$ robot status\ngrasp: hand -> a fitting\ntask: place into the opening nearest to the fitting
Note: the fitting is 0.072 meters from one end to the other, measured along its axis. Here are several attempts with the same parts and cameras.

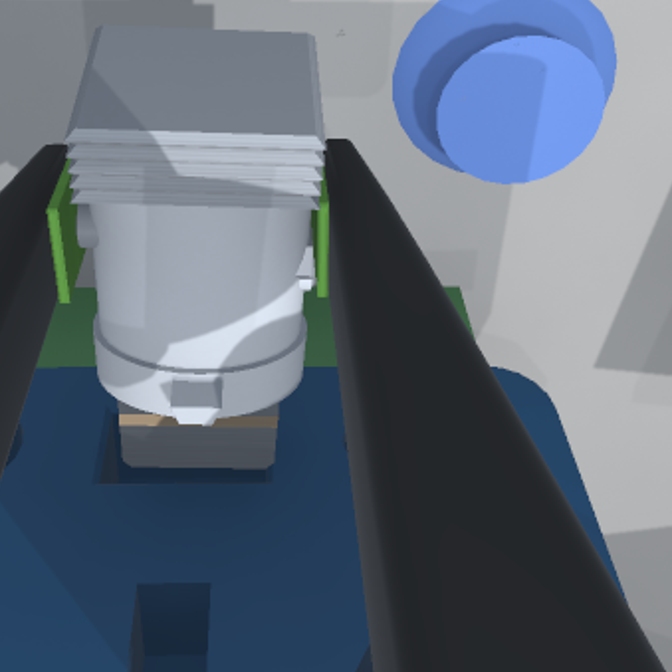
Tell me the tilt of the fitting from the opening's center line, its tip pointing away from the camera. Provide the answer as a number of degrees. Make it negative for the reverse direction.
6
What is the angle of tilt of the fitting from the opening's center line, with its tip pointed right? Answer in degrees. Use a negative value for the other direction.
-1
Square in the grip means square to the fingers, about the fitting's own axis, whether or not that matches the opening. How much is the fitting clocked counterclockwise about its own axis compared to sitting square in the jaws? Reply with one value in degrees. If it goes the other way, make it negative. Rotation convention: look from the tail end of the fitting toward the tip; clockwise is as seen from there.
0
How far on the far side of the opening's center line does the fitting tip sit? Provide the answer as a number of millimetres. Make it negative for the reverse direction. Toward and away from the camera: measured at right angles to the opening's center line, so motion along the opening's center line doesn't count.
-2
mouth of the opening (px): (186, 442)

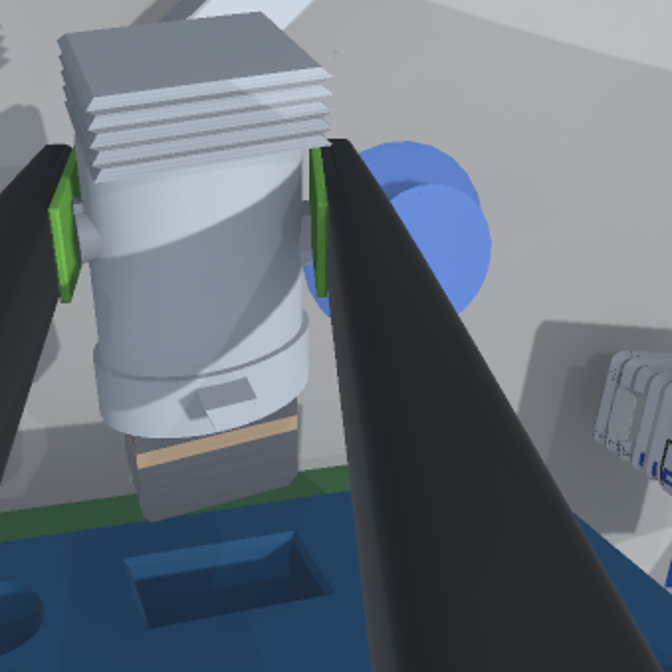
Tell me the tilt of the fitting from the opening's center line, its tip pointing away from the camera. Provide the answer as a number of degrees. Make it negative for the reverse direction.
16
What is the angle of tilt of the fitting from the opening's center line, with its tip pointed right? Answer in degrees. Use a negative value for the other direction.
4
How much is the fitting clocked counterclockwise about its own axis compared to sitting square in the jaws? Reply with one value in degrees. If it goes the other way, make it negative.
18
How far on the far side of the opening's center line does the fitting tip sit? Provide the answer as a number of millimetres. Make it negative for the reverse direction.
6
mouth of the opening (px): (227, 575)

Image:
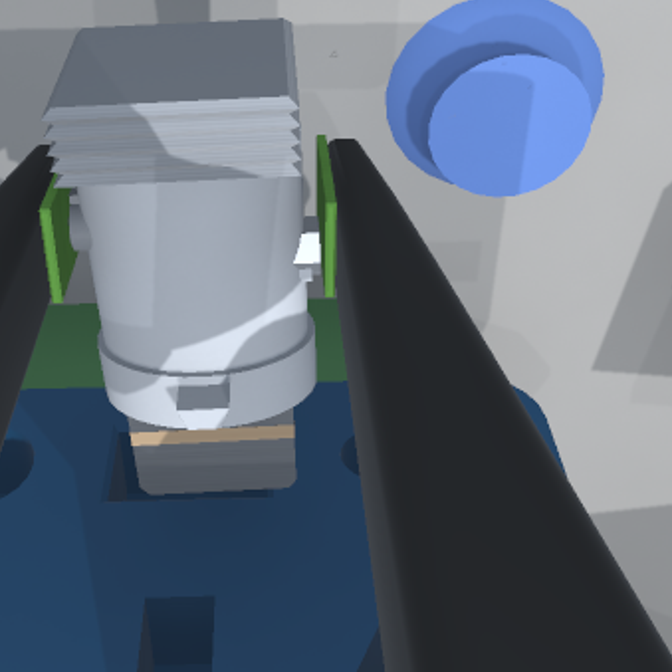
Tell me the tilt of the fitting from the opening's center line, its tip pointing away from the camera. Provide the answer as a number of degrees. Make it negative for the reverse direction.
-1
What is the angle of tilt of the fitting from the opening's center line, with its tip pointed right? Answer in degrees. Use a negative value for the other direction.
2
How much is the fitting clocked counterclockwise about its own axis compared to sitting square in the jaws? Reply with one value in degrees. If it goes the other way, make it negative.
0
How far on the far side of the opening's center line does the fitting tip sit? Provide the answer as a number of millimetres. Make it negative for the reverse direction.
-11
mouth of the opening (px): (190, 459)

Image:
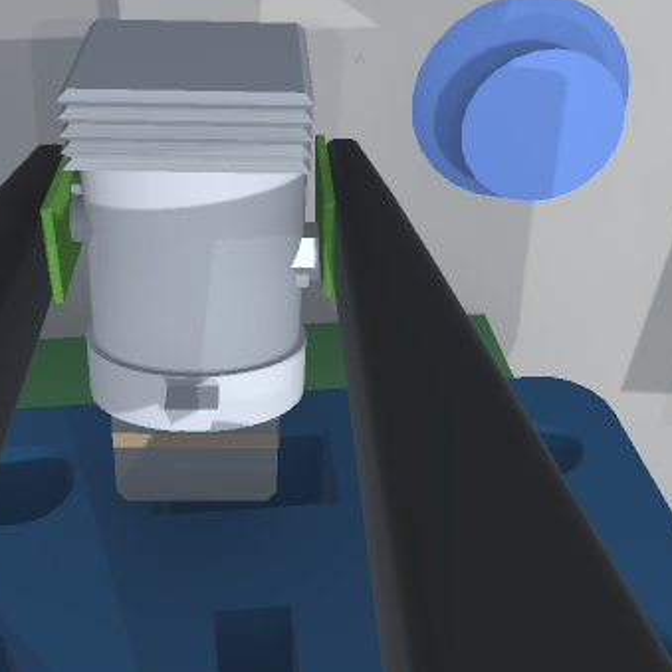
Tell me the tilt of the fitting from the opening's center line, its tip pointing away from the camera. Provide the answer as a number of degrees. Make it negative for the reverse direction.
2
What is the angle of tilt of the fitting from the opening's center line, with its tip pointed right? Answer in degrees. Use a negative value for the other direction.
-2
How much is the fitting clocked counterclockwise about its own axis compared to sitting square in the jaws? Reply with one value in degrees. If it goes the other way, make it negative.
0
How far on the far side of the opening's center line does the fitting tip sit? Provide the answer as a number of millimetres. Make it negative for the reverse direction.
-3
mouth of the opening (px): (245, 468)

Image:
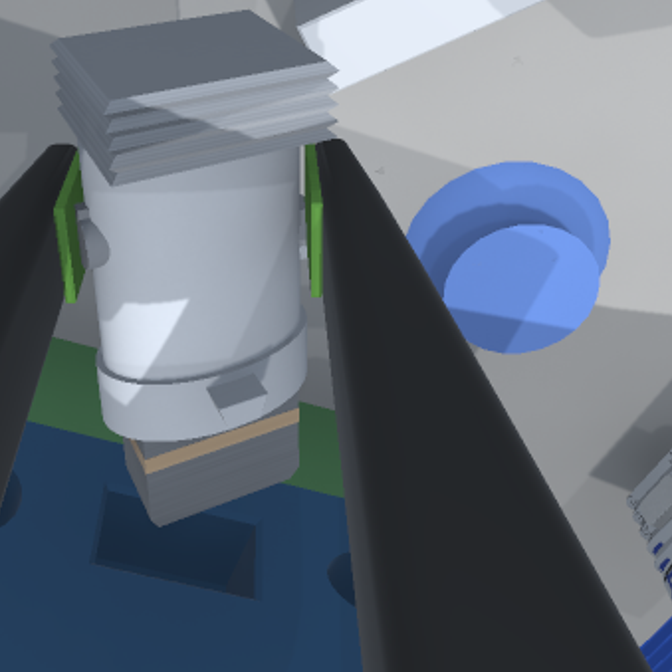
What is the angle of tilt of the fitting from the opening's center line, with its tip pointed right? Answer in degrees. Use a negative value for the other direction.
20
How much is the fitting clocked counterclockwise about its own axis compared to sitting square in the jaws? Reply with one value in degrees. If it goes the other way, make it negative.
24
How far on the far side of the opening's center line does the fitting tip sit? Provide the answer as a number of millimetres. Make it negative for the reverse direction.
-4
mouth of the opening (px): (181, 539)
